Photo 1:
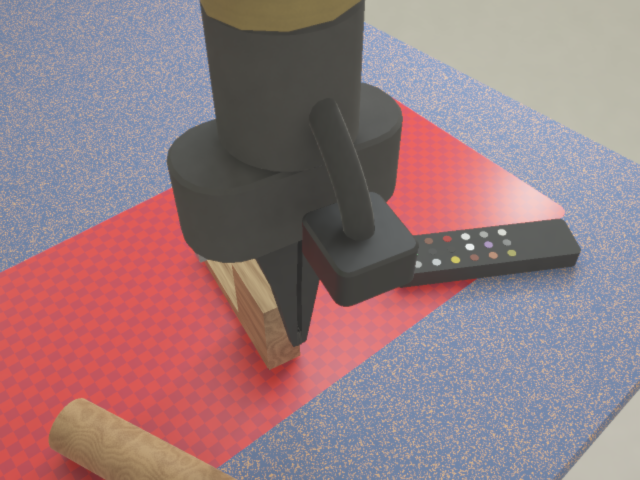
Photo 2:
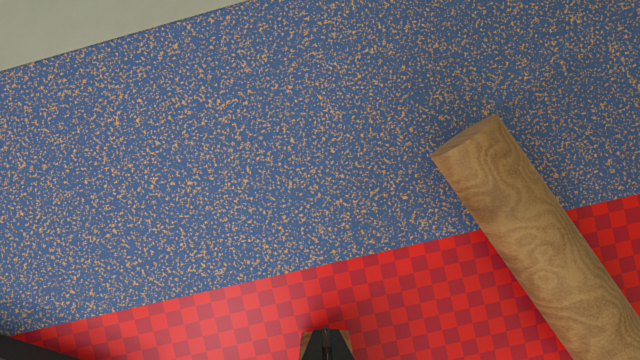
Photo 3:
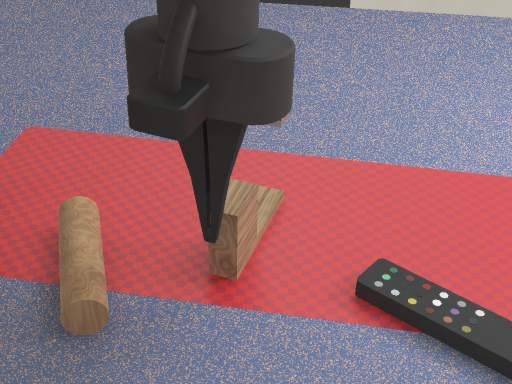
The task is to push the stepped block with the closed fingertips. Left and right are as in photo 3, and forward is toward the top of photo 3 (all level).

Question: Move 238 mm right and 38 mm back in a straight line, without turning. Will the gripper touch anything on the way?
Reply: No
